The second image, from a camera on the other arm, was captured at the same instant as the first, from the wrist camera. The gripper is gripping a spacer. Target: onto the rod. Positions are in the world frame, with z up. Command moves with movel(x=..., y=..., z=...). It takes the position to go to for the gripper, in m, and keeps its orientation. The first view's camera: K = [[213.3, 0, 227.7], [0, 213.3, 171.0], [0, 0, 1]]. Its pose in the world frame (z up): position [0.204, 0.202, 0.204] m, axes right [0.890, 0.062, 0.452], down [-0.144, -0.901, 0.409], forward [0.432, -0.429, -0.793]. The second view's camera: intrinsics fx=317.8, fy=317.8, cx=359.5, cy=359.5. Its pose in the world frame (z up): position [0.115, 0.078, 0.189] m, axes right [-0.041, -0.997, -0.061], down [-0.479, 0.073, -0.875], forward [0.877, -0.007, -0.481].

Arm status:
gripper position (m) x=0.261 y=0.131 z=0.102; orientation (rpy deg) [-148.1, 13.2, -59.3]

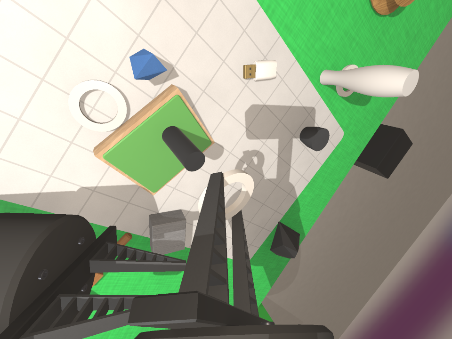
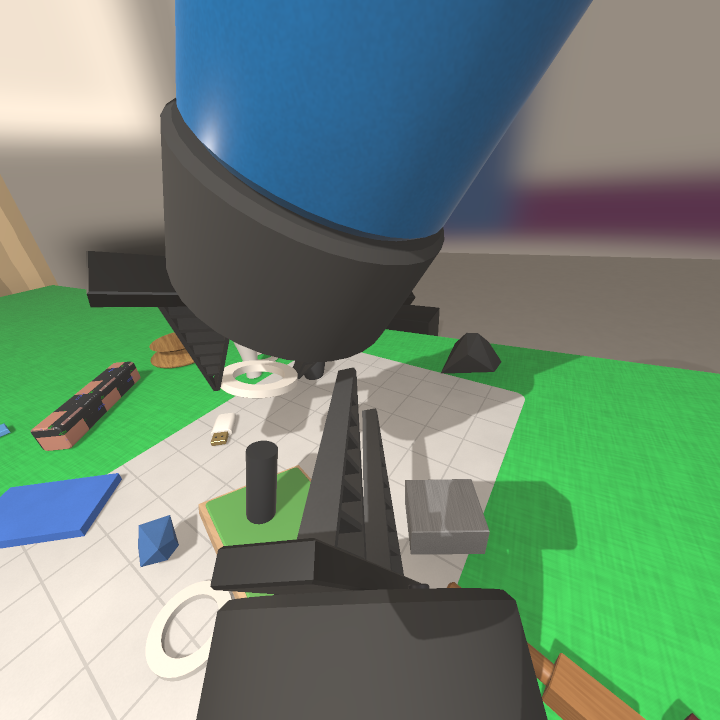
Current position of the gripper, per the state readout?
x=0.261 y=0.131 z=0.102
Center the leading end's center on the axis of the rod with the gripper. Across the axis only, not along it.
movel(x=0.262, y=0.129, z=0.102)
